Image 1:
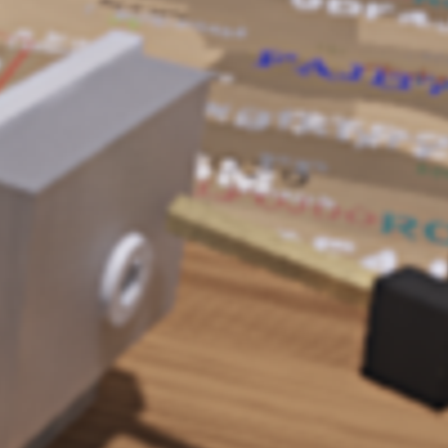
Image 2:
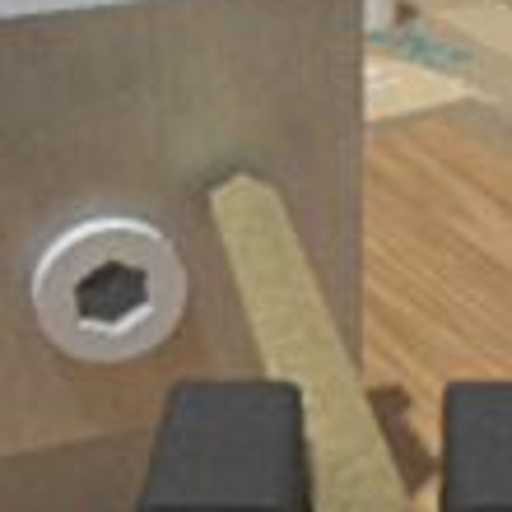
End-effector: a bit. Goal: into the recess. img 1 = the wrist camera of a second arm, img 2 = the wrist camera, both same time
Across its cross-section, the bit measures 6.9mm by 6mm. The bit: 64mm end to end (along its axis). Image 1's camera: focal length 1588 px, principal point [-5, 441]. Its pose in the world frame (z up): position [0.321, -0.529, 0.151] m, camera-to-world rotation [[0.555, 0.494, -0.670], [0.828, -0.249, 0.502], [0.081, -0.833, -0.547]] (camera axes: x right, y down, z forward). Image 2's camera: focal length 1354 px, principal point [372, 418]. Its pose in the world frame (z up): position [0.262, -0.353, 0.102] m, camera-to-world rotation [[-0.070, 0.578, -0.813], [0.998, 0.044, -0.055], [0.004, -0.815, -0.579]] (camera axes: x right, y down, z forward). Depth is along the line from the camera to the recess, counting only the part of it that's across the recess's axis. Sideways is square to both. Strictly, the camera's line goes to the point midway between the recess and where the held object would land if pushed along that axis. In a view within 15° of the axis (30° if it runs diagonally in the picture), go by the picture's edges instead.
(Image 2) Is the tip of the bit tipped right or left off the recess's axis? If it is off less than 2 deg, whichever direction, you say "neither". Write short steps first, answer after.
Tip at [242, 206]
30 mm back along its center line: [310, 387]
If it were straight, that would be at [365, 377]
The difference has a component of 53.0 px left
At about 13.63 px/mm, that's 53.0 / 13.63 = 3.9 mm
Its back end leans asin(3.9 / 30) = 7° that way, so its tip points right
Final answer: right
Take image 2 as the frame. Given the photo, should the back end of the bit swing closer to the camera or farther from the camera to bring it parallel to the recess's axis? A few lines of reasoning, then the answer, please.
Tip at [242, 206]
30 mm back along its center line: [310, 387]
If it were straight, that would be at [365, 377]
The difference has a component of 17.2 px closer to the camera
At about 10.65 px/mm, that's 17.2 / 10.65 = 1.6 mm
Its back end leans asin(1.6 / 30) = 3° that way, so its tip points farther from the camera
Final answer: farther
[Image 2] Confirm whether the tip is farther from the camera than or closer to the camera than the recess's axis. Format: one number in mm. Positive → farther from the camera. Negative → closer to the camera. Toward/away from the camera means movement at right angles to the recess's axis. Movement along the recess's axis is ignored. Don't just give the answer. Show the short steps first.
Image 2: tip at [242, 206], recess at [113, 296]
Image 1: tip at [174, 214], recess at [131, 282]
Let g be the gap along the axis, d the offset away from image 2's camera, and s the offset to the right in image 2
s ≈ 14.2 mm
In image 2 it looks -2.5 mm out along the axis: 0.52 g + 0.85 d - 0.09 s = -2.5
In image 1 it looks 3.0 mm out along the axis: 0.94 g + 0.26 d + 0.21 s = 3.0
Solving: g = 0.5 mm, d = -1.7 mm
Final answer: -1.7
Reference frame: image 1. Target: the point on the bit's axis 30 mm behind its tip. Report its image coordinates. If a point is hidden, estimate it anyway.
[345, 280]
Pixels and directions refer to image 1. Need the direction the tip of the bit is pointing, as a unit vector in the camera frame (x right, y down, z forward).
[-0.78, -0.39, 0.48]
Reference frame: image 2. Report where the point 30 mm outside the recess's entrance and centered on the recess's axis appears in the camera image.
[206, 487]
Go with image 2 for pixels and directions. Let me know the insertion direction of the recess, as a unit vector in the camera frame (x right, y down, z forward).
[-0.38, -0.54, 0.75]
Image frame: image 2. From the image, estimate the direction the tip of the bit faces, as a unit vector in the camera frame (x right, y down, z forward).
[-0.24, -0.56, 0.79]
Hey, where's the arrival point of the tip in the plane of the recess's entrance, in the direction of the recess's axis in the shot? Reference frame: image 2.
[240, 204]
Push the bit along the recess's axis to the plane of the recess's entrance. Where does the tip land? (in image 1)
[171, 213]
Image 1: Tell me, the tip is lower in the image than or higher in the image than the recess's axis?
higher
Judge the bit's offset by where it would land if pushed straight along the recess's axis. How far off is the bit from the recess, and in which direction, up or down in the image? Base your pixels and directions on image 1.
11.9 mm up
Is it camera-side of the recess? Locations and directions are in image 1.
No.
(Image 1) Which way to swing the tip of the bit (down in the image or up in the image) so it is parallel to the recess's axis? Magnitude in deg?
down, 4 deg
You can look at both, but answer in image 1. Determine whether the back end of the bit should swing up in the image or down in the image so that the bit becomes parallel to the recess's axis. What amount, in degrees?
up, 4 deg
